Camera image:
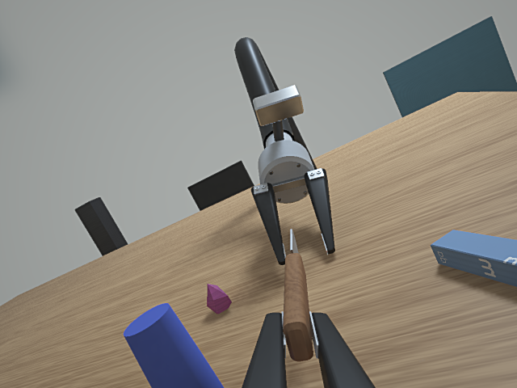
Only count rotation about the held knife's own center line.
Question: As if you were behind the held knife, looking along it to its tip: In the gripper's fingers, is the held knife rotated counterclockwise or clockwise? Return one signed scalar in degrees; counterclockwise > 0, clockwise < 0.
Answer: 14

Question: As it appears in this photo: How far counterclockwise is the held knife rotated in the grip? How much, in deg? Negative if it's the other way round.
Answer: 14
